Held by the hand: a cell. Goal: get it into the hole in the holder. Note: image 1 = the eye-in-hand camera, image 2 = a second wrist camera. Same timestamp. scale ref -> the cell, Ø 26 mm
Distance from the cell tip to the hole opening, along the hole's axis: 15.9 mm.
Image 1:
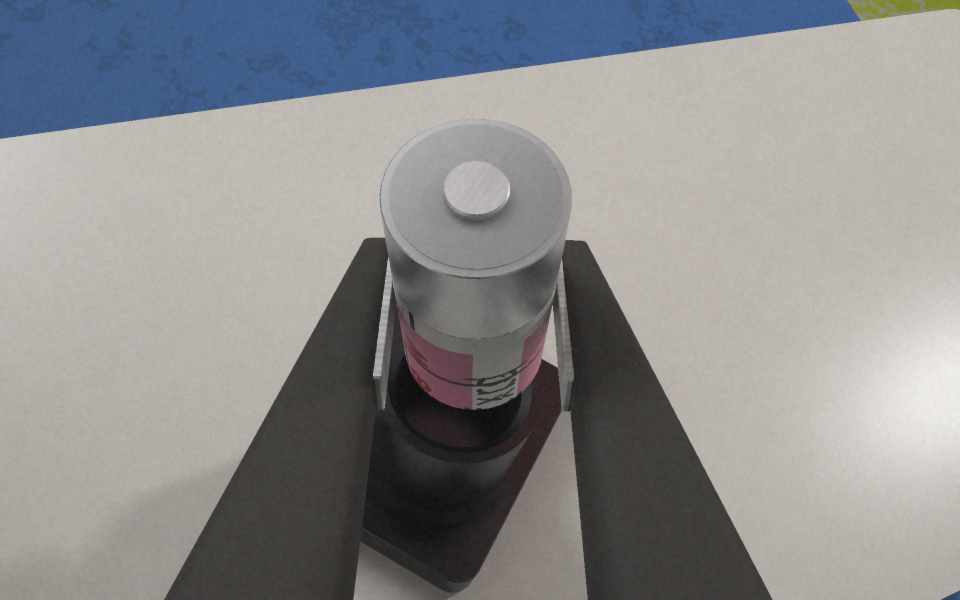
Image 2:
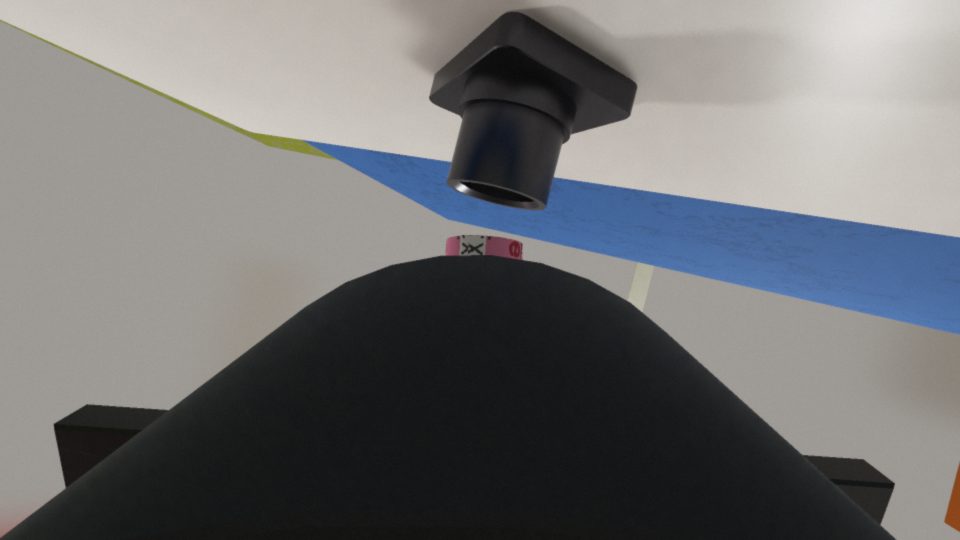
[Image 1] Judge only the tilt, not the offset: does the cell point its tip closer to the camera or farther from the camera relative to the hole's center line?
farther
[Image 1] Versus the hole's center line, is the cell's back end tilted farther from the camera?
no
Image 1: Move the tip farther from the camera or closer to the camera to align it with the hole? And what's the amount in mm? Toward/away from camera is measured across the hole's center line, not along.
0.1 mm closer
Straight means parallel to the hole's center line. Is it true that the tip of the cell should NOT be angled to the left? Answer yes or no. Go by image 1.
no
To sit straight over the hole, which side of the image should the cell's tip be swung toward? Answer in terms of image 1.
Left
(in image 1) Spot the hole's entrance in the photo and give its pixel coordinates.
(460, 382)
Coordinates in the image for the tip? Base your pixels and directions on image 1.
(474, 344)
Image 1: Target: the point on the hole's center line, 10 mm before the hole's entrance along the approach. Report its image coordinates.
(469, 360)
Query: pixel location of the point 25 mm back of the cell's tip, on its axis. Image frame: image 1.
(474, 281)
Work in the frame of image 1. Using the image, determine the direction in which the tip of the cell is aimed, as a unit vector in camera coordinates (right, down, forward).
[-0.01, 0.46, 0.89]
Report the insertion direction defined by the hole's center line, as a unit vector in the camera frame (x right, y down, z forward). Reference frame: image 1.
[-0.19, 0.53, 0.83]
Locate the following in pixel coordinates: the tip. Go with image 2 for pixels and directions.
(484, 241)
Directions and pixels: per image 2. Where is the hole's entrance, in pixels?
(496, 196)
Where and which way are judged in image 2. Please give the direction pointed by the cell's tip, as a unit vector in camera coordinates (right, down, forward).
[0.07, -0.99, 0.09]
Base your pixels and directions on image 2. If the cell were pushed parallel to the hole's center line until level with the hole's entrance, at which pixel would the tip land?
(496, 196)
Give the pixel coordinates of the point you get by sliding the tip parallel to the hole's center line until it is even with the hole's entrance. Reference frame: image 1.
(460, 382)
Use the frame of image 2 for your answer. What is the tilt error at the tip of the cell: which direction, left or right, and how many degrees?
Left, 10°
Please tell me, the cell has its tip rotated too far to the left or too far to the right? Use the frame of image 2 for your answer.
Too far to the left.
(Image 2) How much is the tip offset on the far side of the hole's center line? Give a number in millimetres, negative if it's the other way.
+0.1
